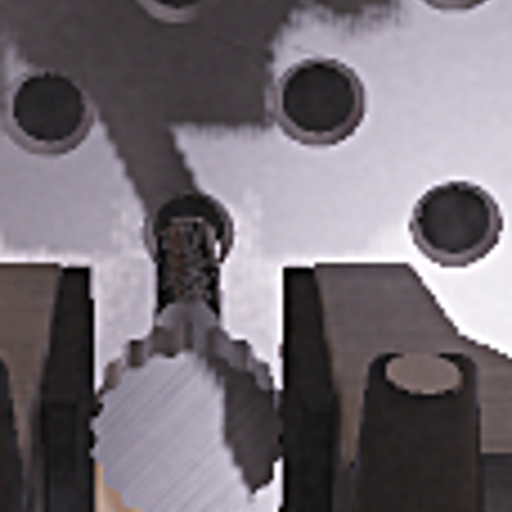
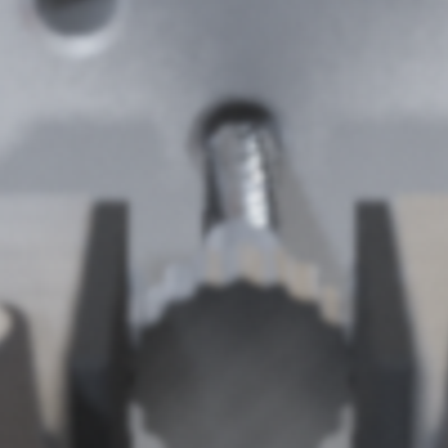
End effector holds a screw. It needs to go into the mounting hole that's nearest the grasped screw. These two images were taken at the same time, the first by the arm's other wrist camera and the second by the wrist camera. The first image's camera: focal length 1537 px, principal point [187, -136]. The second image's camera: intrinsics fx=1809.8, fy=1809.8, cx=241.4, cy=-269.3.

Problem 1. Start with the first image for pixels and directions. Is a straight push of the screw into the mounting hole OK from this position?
Yes. It's lined up and straight, so push it straight in.
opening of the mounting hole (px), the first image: [188, 233]
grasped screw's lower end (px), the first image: [187, 243]
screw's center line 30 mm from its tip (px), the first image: [188, 431]
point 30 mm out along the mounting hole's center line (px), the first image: [181, 415]
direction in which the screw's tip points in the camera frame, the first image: [0.00, -0.22, 0.97]
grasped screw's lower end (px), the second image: [241, 155]
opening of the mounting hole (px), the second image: [241, 144]
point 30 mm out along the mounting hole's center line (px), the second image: [249, 353]
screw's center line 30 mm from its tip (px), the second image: [241, 370]
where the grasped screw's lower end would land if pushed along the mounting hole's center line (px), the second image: [241, 143]
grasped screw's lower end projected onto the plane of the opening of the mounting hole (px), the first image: [188, 233]
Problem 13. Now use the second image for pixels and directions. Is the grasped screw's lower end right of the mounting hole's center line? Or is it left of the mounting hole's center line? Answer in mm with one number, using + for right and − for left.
0.0
